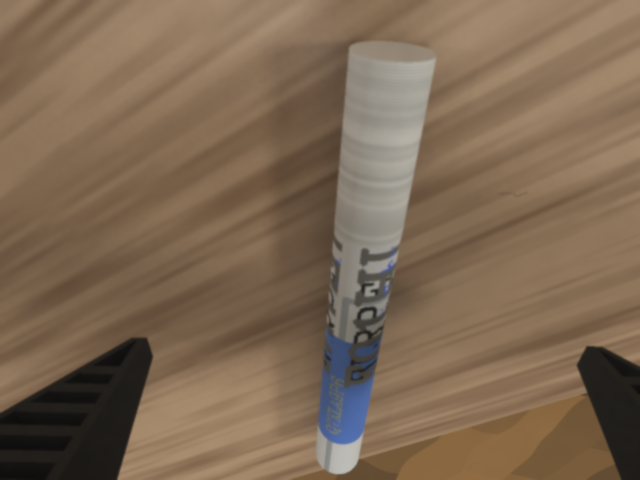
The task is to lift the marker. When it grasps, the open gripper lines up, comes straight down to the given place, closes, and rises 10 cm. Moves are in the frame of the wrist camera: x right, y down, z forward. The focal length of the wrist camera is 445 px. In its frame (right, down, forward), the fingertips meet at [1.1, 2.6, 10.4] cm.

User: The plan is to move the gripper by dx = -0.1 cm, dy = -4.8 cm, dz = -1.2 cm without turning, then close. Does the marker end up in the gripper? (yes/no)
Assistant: yes

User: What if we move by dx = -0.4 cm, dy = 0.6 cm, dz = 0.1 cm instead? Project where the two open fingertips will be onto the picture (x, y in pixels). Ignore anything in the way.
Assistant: [135, 371] and [560, 379]
